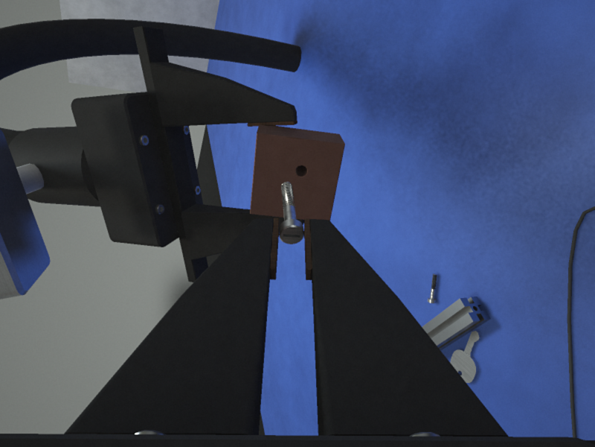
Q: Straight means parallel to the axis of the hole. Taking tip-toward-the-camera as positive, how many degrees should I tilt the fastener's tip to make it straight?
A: -12 degrees
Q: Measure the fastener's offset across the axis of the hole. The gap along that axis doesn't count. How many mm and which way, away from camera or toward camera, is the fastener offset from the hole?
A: 3.4 mm toward the camera.
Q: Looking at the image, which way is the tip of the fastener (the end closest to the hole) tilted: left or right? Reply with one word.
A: left
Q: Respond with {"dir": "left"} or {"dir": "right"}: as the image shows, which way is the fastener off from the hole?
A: {"dir": "left"}
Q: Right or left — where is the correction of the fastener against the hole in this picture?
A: Right
